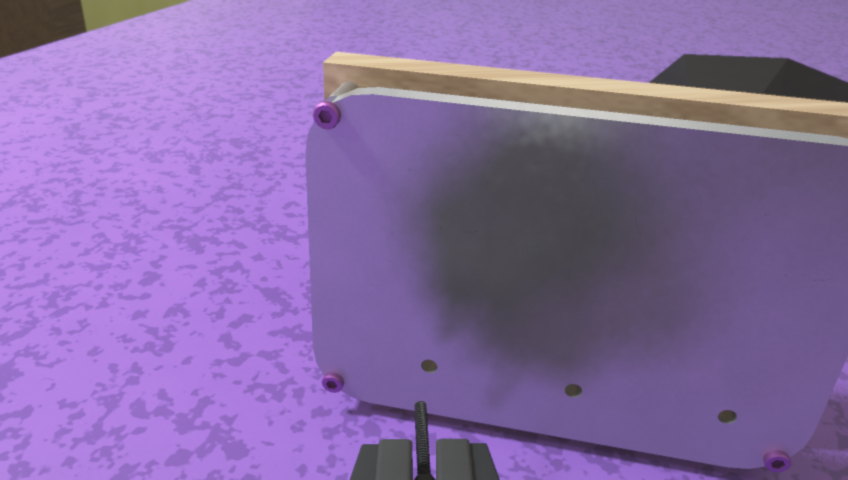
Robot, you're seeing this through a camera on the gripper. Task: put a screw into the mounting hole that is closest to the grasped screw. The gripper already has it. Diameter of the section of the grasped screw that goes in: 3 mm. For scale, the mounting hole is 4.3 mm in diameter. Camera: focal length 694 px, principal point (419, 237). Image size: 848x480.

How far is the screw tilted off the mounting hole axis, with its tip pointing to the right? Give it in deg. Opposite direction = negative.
-13.5

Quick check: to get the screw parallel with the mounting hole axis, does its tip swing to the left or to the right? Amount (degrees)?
13.5° right

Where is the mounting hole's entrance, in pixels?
(429, 366)

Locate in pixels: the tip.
(420, 404)

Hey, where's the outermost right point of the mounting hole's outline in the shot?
(437, 368)

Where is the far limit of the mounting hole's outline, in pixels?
(427, 372)

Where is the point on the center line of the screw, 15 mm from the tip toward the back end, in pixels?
(422, 452)

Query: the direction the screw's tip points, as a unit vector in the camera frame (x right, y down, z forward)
[-0.04, -0.49, 0.87]

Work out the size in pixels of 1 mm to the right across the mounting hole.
3.9

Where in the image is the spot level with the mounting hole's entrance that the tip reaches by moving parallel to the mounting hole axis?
(431, 368)
